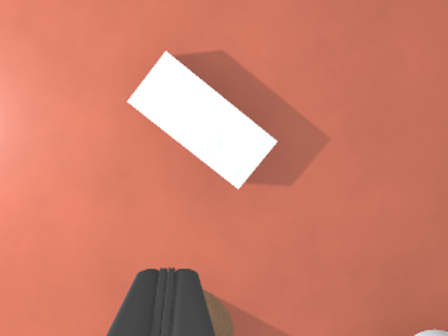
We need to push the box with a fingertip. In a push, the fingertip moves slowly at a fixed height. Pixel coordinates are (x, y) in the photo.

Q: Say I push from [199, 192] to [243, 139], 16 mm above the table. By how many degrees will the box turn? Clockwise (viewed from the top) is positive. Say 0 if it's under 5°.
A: -31
